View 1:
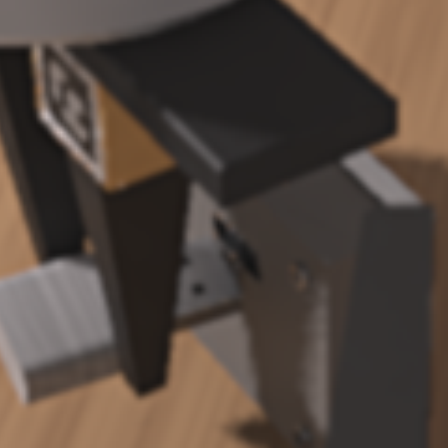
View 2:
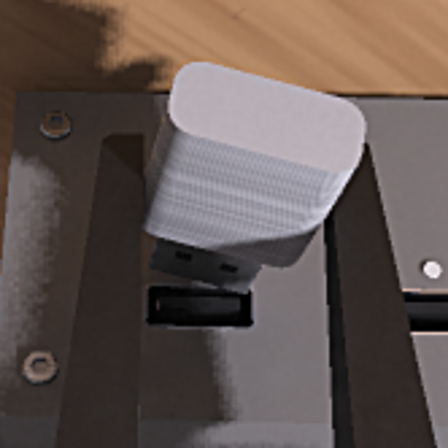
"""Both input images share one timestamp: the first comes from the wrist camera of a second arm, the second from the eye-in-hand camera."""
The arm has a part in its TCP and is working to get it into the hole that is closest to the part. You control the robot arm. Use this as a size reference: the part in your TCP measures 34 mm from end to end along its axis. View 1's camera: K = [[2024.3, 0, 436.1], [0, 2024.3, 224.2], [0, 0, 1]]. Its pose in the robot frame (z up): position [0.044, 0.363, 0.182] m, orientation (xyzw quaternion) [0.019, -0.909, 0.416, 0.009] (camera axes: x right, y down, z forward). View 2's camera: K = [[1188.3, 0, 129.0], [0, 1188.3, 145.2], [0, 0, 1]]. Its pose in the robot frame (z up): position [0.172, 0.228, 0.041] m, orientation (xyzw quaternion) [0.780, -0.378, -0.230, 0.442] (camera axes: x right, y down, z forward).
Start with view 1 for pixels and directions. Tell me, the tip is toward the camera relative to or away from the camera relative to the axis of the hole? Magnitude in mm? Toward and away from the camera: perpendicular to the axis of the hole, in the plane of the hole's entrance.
Away, 3 mm
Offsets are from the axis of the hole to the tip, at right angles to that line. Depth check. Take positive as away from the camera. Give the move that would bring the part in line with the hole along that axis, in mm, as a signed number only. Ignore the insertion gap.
-3
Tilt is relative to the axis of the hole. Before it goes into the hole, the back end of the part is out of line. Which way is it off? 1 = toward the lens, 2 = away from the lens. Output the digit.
2
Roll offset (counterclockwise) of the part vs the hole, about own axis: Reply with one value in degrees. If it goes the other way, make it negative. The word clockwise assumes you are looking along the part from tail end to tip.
-11
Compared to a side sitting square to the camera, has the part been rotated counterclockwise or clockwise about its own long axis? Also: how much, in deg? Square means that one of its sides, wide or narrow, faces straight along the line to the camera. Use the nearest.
Counterclockwise, 34°
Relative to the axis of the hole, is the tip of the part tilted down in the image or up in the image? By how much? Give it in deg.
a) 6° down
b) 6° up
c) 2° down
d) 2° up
a
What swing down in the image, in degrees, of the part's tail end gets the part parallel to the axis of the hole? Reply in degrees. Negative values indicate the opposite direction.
6
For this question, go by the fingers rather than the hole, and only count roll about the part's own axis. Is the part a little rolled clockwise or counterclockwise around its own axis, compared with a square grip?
Clockwise
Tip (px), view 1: (226, 273)
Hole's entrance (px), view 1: (236, 245)
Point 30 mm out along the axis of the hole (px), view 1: (50, 326)
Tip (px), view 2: (200, 265)
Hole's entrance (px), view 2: (199, 306)
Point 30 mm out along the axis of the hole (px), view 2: (214, 185)
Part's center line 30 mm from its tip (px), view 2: (258, 137)
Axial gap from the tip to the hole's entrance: 2 mm
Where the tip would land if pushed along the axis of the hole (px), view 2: (200, 271)
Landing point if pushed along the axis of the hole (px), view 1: (236, 268)
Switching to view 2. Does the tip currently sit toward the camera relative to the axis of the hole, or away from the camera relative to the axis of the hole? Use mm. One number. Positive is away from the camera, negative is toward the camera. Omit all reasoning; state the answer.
5
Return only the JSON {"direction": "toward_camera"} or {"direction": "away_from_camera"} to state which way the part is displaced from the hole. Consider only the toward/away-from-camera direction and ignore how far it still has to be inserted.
{"direction": "away_from_camera"}
